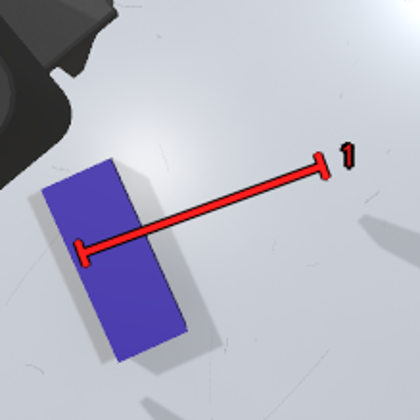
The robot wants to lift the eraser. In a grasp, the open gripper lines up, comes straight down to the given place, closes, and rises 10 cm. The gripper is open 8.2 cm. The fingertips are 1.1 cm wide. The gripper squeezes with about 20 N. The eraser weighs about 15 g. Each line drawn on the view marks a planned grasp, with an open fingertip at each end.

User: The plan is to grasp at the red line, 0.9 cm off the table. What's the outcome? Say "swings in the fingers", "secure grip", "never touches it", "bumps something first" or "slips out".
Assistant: bumps something first
